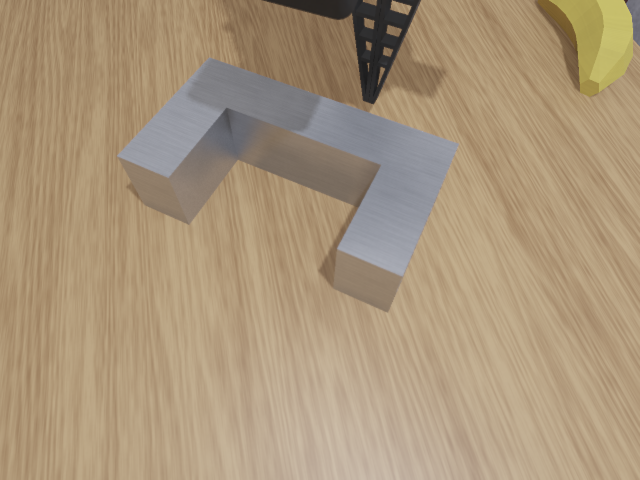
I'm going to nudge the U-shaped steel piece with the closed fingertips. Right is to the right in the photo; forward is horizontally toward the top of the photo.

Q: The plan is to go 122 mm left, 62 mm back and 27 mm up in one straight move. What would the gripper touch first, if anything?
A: The U-shaped steel piece
